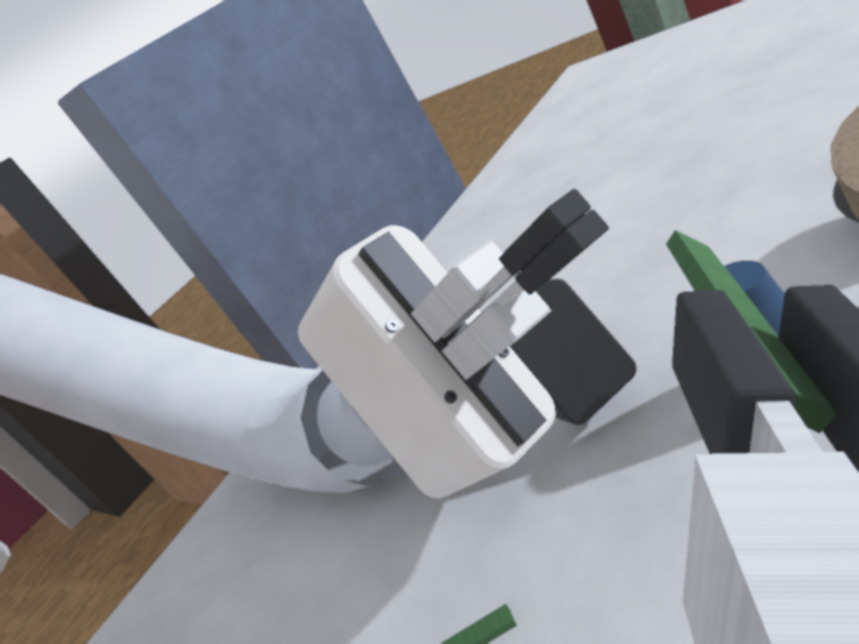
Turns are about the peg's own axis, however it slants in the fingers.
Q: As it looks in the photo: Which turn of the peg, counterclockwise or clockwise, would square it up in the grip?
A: counterclockwise
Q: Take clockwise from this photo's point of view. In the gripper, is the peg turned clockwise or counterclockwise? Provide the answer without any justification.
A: clockwise
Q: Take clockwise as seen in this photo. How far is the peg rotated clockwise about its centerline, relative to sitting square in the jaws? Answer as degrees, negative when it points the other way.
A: 30
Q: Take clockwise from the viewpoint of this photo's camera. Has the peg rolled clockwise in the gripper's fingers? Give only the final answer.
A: yes
